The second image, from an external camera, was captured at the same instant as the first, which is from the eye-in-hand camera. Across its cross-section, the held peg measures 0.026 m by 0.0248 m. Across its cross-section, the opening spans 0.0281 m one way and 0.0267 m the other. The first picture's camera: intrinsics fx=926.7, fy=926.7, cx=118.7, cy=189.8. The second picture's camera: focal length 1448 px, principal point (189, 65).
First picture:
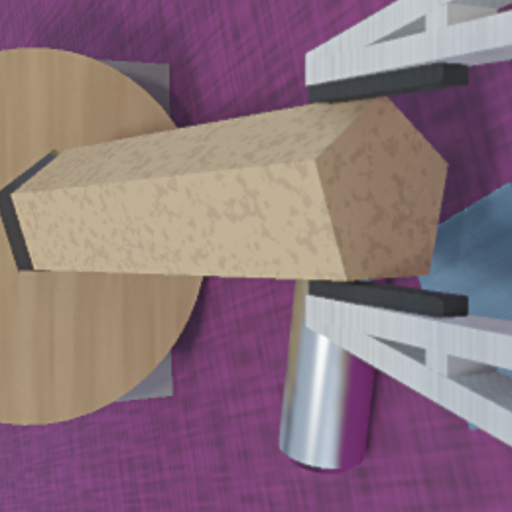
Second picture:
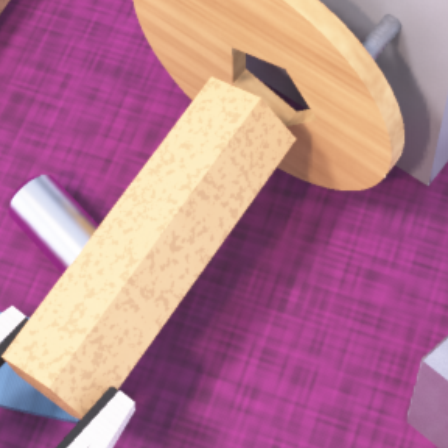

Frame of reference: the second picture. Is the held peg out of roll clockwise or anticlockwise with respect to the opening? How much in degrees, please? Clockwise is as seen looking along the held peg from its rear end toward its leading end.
0°
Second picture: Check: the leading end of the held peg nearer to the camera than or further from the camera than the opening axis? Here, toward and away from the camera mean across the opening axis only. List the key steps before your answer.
The second picture: leading end at (250, 111), opening at (269, 89)
The first picture: leading end at (67, 214), opening at (55, 215)
Let g be the gap along the axis, d the offset away from the second picture's camera, and s the offset to the right in the second picture
s ≈ 0.0 mm
In the second picture it looks 7.3 mm out along the axis: 0.9 g + 0.43 d = 7.3
In the first picture it looks 2.5 mm out along the axis: 0.37 g + 0.88 d + 0.28 s = 2.5
Solving: g = 8.5 mm, d = -0.7 mm
Answer: nearer
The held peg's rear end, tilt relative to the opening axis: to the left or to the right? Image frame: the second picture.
right
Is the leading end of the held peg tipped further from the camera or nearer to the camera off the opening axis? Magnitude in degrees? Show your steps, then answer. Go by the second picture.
Leading end at (250, 111)
50 mm back along its center line: (133, 272)
If it were straight, that would be at (123, 257)
The difference has a component of 6.3 px further from the camera
At about 1.19 px/mm, that's 6.3 / 1.19 = 5.3 mm
Its rear end leans asin(5.3 / 50) = 6° that way, so its leading end points nearer to the camera
Answer: 6° nearer
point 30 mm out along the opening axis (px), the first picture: (115, 217)
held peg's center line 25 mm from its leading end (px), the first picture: (134, 210)
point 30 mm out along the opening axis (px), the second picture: (197, 173)
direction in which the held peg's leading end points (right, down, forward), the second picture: [0.58, -0.76, 0.31]
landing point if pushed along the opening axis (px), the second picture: (270, 88)
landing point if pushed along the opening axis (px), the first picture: (52, 214)
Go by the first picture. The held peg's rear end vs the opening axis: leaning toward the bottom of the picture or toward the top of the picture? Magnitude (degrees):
3° up
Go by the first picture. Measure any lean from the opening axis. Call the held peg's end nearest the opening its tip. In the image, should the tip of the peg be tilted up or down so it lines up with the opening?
up
